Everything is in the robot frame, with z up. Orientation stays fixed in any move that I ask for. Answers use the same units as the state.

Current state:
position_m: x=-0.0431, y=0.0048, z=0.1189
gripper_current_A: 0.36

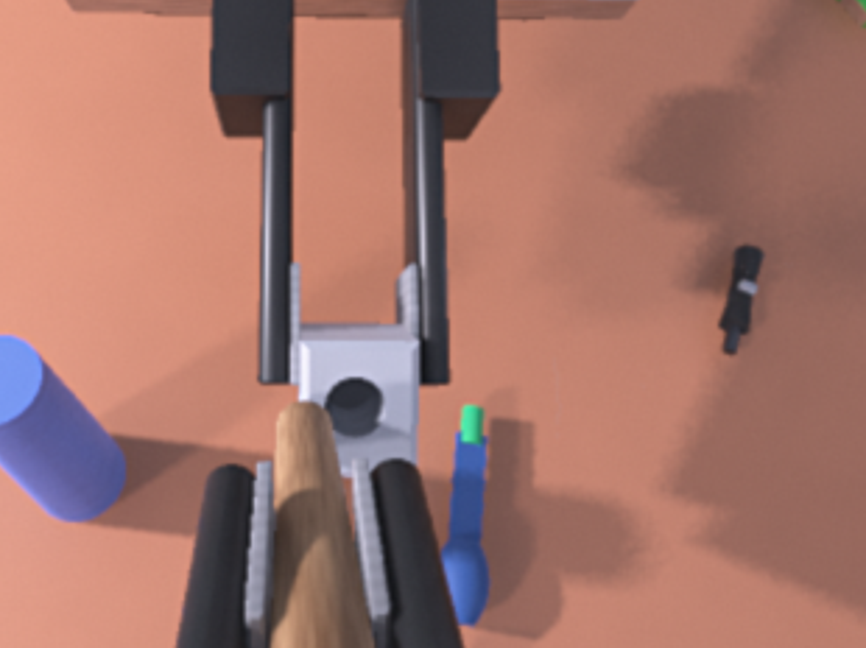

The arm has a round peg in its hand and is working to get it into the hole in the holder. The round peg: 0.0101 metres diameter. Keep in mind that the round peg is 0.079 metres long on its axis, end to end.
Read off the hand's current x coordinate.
-0.0431

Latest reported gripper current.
0.36 A
